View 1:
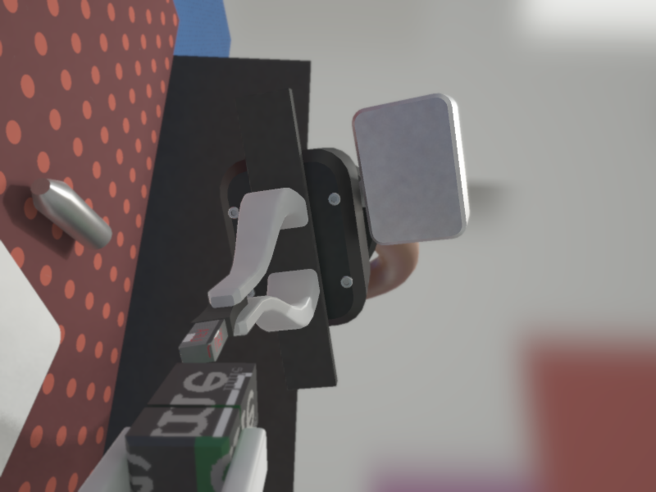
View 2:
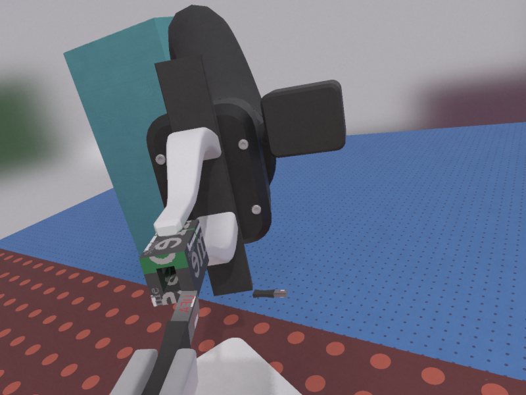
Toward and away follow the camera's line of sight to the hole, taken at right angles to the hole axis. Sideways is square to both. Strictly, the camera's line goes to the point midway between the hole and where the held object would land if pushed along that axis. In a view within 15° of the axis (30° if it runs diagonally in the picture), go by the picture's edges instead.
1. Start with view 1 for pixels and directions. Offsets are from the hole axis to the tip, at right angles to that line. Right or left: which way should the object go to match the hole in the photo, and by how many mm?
Right, 7.2 mm

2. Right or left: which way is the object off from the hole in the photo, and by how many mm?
Left, 7.2 mm

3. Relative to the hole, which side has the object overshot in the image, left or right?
Left

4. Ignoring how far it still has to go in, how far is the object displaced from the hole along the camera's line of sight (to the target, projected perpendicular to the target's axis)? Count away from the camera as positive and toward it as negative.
-2.7 mm

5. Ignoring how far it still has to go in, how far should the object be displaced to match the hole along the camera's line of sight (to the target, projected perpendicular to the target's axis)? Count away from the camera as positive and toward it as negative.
+2.7 mm

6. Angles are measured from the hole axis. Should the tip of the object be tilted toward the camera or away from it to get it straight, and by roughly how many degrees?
Away from the camera, 2°
